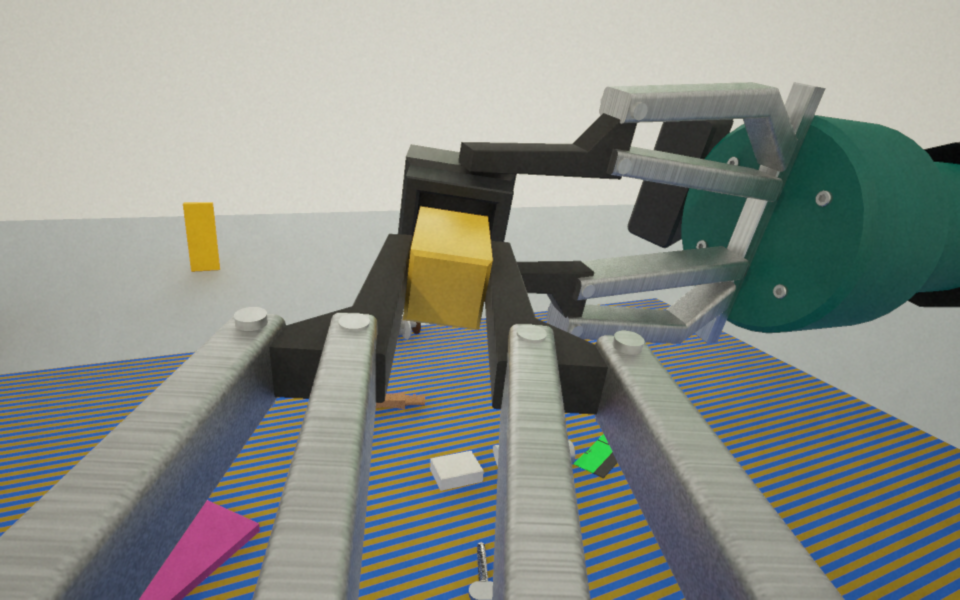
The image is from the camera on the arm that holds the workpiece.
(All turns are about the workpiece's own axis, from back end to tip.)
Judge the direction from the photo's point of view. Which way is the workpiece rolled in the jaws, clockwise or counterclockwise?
Clockwise
